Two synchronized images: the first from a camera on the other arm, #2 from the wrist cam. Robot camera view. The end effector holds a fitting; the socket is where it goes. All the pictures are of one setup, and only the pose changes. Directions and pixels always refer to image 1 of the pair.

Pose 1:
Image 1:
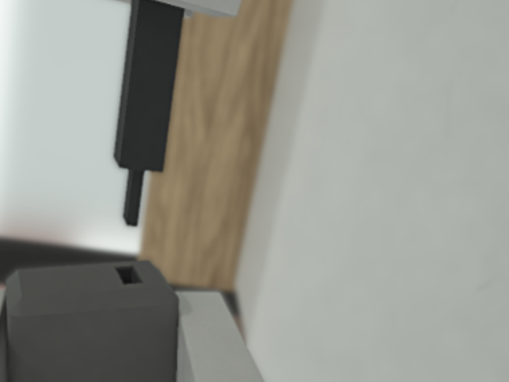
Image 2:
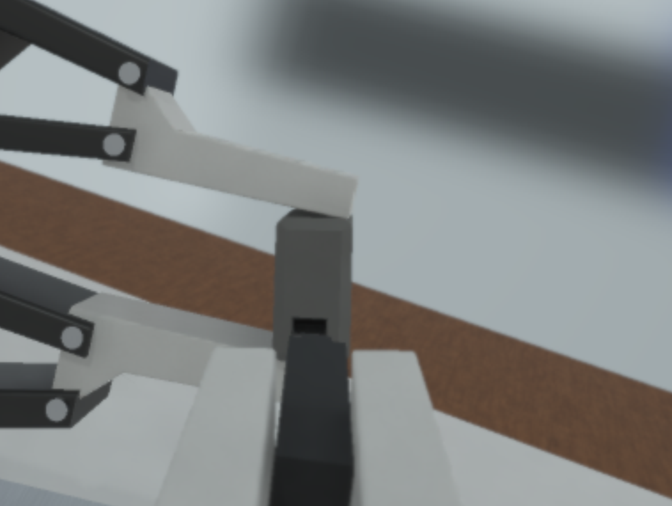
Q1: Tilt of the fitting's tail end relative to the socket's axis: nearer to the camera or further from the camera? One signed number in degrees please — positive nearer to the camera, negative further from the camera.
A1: -3.9
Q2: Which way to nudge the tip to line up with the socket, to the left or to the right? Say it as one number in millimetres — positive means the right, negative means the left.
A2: -0.2
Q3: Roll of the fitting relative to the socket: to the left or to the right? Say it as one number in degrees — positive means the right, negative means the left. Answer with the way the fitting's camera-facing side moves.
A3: -6.2
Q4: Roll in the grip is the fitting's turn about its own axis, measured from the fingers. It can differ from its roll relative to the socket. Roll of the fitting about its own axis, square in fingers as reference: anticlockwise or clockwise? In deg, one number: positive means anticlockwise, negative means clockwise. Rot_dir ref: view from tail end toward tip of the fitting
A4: -6.7
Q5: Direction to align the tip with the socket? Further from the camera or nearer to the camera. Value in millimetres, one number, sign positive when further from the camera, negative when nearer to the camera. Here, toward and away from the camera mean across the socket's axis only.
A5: -1.7

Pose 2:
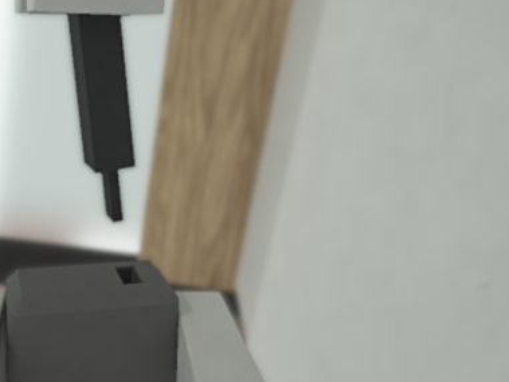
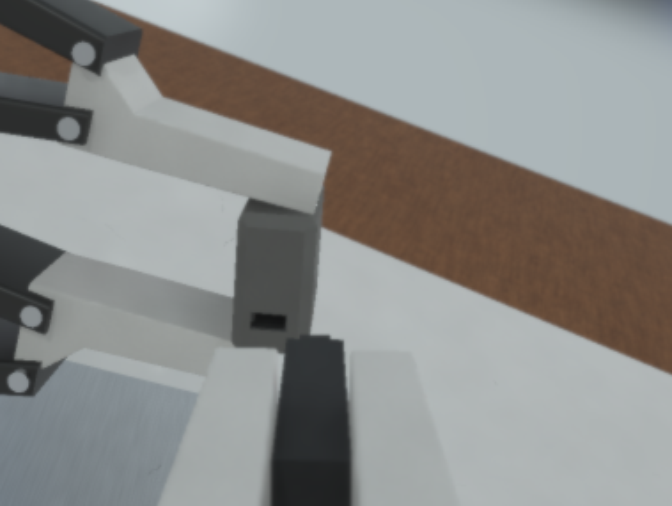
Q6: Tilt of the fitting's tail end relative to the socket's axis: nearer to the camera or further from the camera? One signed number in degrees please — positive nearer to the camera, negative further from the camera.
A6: -0.8
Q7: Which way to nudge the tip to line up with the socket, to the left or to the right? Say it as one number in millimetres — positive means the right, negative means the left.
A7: 2.6
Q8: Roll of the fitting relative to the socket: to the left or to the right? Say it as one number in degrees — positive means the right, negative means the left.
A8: 3.2
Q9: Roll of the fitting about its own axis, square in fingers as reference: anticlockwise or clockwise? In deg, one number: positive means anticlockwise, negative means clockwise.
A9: 0.0
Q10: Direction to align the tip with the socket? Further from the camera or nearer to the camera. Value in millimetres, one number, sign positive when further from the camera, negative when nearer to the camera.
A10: -9.2

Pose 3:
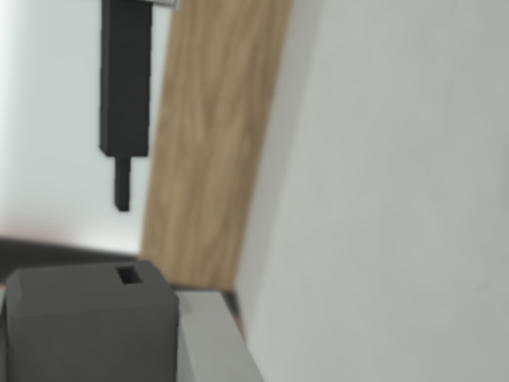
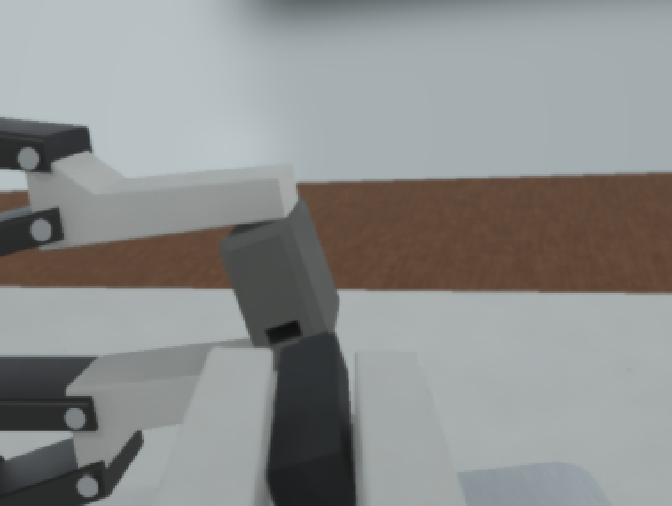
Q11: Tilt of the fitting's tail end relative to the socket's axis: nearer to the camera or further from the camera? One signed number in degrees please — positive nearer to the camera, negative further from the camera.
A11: -3.9
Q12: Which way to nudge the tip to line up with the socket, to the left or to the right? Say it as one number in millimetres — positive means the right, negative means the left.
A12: 1.3
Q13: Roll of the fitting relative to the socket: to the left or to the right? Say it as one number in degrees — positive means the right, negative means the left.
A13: -2.2
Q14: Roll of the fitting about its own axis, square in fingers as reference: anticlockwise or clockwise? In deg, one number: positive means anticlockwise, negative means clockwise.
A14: 18.0
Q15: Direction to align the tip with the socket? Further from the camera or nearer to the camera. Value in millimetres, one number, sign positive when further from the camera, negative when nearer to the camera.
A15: -7.2

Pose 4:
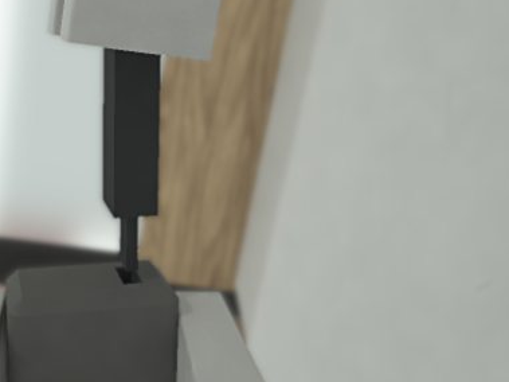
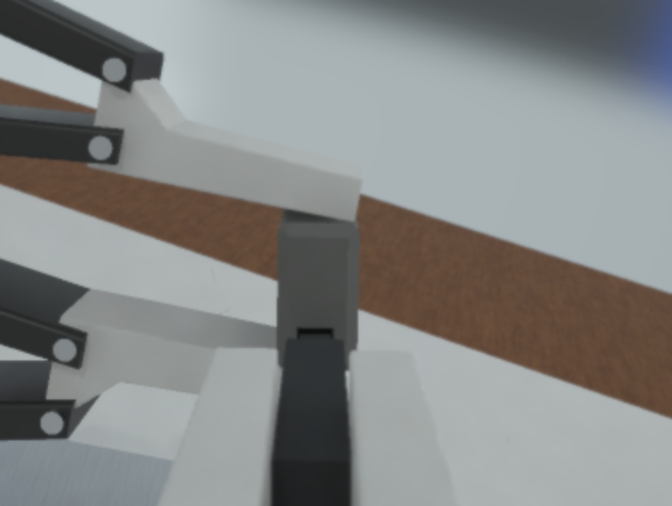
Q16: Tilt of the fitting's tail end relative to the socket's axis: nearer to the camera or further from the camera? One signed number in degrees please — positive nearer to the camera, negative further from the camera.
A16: 0.0
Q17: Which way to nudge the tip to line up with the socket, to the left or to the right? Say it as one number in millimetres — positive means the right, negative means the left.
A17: 0.0
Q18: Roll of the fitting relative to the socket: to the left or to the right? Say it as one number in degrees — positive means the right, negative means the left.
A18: 0.0
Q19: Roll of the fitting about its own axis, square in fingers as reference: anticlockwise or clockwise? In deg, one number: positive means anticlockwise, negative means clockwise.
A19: 0.0
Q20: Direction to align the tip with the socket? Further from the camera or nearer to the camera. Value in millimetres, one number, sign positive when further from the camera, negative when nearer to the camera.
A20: 0.0

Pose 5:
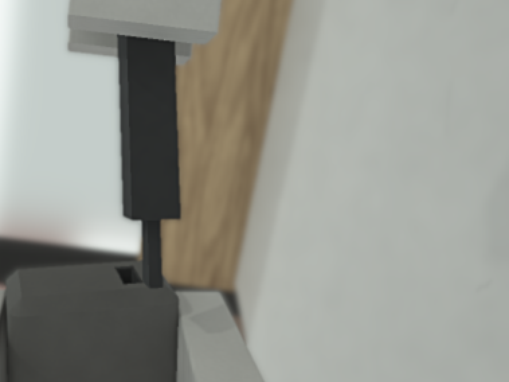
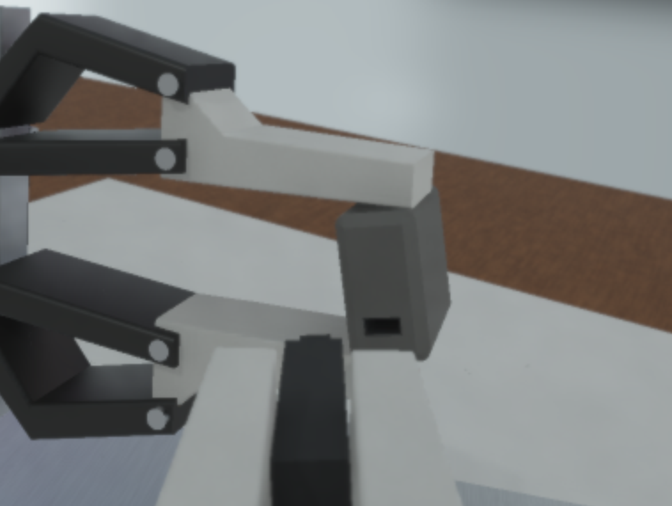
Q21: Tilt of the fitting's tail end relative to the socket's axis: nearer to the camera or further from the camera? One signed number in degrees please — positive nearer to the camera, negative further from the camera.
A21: -15.4
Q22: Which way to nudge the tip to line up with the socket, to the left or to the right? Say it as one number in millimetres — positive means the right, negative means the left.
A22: -4.0
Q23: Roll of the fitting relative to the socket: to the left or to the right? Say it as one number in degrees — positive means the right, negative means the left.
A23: -4.3
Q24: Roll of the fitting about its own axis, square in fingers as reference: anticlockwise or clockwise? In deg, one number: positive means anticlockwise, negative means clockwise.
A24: 3.6
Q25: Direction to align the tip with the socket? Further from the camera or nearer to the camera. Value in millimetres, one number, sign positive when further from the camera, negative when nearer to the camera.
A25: 11.6
